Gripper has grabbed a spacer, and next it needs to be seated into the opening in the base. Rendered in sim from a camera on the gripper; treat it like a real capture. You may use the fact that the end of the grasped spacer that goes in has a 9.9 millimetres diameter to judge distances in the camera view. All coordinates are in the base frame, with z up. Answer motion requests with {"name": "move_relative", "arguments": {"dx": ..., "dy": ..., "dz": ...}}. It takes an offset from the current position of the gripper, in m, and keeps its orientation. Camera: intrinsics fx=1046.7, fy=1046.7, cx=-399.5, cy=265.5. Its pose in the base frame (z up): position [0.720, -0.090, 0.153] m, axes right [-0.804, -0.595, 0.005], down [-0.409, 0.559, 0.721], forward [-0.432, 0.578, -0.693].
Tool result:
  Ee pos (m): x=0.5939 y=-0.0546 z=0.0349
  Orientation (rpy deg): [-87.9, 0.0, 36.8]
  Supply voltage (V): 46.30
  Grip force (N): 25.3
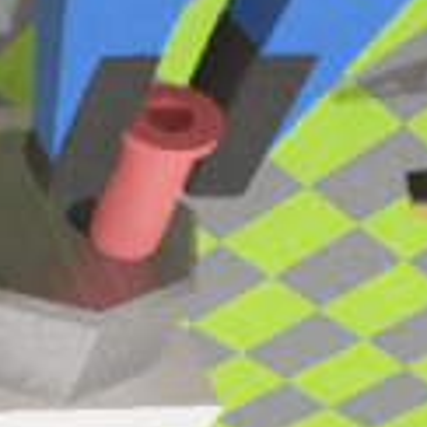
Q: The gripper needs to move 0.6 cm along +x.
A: {"name": "move_relative", "arguments": {"dx": 0.0060, "dy": 0.0000, "dz": 0.0000}}
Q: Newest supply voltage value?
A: 46.30 V
